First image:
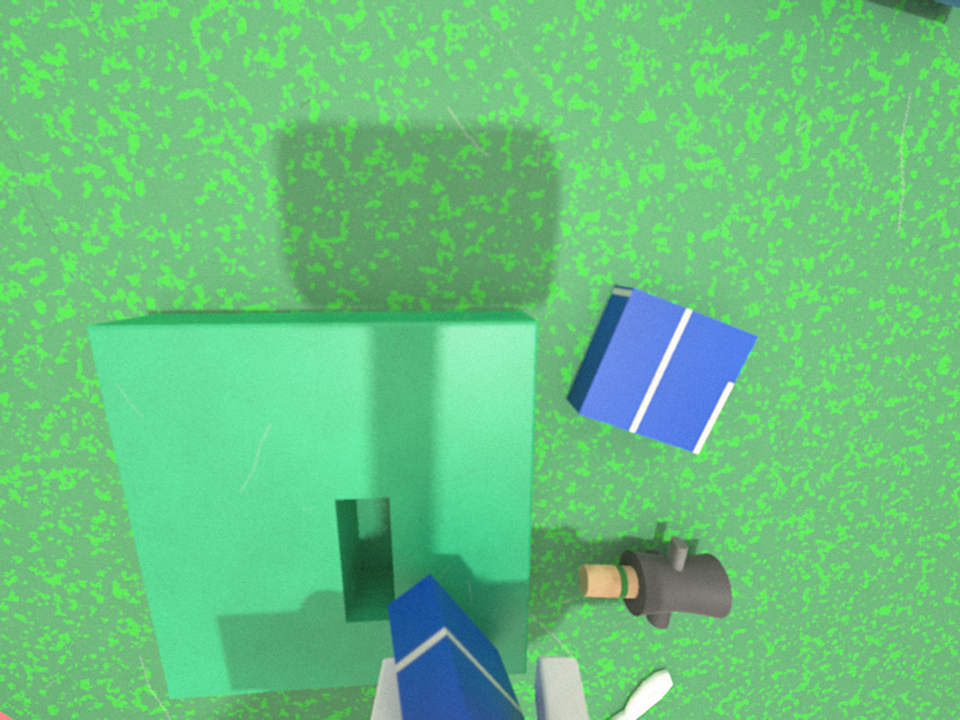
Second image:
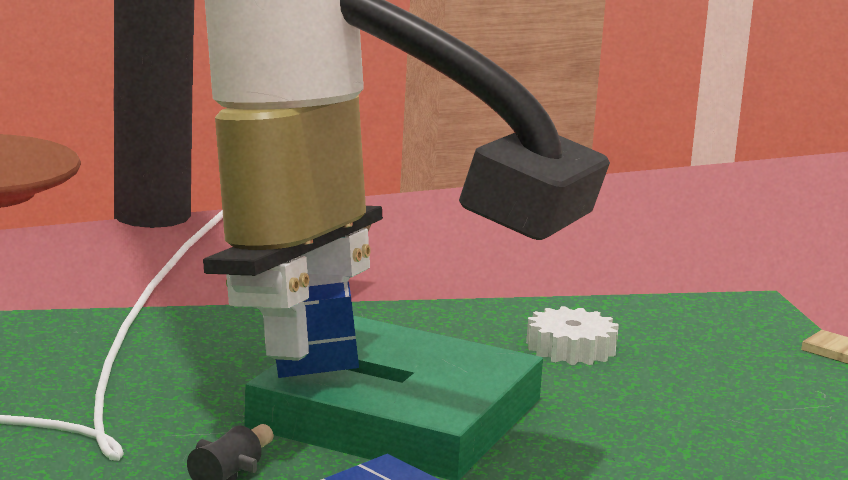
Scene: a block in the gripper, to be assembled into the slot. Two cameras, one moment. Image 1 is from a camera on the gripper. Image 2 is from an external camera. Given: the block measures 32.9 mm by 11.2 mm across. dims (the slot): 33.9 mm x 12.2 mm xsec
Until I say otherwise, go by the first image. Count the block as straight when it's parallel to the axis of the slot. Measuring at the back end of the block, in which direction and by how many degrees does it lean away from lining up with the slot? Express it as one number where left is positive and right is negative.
-14°

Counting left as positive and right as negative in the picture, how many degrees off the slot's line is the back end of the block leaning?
-14°

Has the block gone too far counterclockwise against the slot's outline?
Yes

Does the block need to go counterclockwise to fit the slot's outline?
No

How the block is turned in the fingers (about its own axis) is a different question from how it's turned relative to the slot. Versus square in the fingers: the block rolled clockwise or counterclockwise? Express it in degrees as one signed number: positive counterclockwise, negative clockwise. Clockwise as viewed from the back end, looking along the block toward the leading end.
+30

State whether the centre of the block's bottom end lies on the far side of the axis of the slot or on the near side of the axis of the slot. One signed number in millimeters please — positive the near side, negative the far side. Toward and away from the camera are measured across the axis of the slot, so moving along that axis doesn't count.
-12.5

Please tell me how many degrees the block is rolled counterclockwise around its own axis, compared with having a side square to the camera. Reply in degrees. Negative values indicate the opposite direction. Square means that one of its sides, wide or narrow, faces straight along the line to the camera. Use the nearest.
+20

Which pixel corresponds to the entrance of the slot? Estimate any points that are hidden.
(366, 562)

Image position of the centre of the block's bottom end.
(446, 629)

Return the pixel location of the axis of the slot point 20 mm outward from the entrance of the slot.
(346, 637)

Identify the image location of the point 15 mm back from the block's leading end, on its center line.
(464, 692)

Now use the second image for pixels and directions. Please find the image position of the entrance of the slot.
(371, 369)

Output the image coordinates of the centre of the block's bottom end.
(318, 365)

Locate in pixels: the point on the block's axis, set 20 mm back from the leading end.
(312, 324)

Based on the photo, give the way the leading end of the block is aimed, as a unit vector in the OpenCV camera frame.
[0.07, 0.86, 0.51]

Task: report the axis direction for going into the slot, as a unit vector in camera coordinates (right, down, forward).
[-0.06, 0.95, 0.32]

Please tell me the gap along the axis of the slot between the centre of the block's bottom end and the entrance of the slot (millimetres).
5.1

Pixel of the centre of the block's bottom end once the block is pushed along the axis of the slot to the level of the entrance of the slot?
(317, 376)

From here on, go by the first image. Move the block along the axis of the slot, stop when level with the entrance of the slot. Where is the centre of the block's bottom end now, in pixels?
(446, 611)
